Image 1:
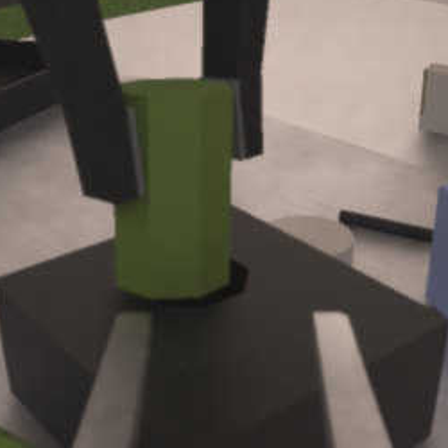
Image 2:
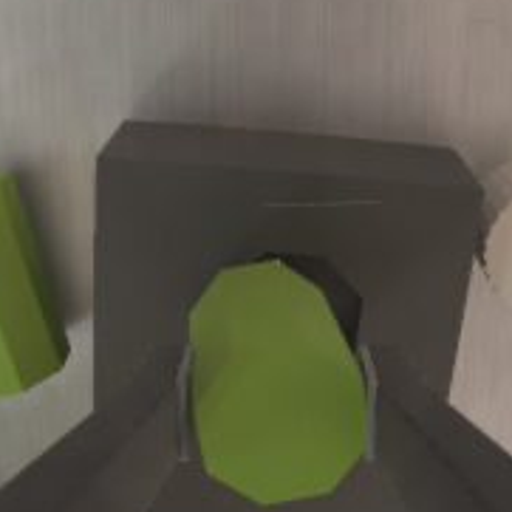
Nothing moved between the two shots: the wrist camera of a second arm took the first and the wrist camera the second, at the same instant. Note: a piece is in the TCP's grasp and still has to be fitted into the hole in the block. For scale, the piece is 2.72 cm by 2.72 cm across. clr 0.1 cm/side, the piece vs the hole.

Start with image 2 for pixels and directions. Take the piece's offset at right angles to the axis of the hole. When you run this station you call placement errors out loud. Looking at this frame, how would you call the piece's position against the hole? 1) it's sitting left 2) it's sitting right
1
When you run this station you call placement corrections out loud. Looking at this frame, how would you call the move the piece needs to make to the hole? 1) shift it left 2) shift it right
2
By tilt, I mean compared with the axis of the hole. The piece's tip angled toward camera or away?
away
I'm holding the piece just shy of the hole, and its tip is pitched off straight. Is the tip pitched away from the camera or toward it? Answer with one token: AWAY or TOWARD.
AWAY
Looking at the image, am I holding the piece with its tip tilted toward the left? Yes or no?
Yes
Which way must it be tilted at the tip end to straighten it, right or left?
right
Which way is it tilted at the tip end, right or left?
left
